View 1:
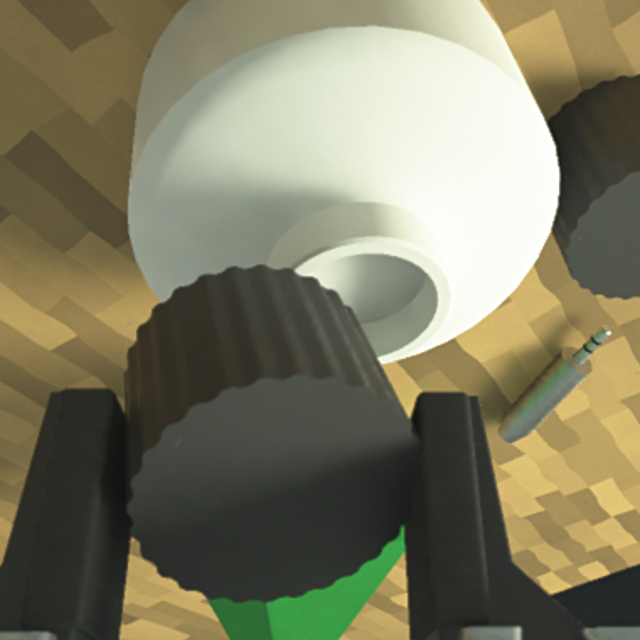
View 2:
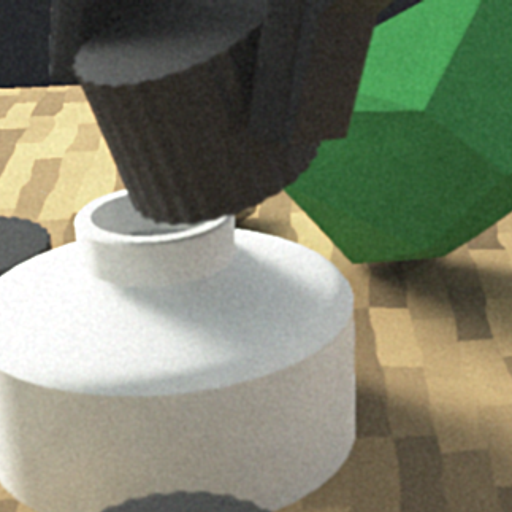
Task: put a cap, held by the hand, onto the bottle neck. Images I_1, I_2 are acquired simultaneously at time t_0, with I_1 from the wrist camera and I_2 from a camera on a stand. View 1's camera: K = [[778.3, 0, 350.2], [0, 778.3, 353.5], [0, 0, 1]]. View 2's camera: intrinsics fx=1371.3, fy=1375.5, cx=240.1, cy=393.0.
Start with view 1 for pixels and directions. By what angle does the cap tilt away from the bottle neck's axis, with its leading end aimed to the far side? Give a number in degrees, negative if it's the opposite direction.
16
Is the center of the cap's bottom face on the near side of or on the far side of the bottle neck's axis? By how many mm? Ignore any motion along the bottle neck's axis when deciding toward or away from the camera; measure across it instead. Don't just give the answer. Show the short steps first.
View 1: leading end at [250, 374], bottle neck at [362, 310]
View 2: leading end at [225, 167], bottle neck at [154, 212]
Let g be the gap along the axis, d the offset away from view 1's camera, and s the offset to the right in view 1
s ≈ -19.2 mm
In view 1 it looks 6.5 mm out along the axis: 0.73 g + 0.68 d + 0.07 s = 6.5
In view 2 it looks 13.9 mm across the axis (right is positive): 0.6 d - 0.8 s = 13.9
Solving: g = 13.0 mm, d = -2.4 mm
So: 2.4 mm to the near side
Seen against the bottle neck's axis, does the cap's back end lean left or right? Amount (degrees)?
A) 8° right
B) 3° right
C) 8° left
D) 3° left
A
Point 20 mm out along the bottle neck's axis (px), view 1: [379, 405]
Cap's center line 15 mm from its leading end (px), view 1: [265, 433]
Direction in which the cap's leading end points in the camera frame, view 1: [-0.25, -0.53, 0.81]
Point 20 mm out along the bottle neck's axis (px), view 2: [145, 114]
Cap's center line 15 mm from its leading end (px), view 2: [198, 96]
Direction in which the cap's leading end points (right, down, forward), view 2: [0.32, 0.75, 0.58]
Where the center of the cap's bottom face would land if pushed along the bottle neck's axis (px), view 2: [228, 231]
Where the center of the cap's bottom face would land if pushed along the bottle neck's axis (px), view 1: [247, 314]
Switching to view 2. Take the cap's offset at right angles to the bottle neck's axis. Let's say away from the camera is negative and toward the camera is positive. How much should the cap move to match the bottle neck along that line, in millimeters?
-13.0 mm
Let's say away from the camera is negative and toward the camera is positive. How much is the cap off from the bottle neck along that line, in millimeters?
+13.0 mm
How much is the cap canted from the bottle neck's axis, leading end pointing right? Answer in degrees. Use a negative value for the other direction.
16
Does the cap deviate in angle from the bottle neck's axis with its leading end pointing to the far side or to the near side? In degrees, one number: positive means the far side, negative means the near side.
8
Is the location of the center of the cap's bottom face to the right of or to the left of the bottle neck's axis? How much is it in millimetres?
14.3 mm right
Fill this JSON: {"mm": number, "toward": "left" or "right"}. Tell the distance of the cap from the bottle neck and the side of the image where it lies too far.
{"mm": 14.3, "toward": "right"}
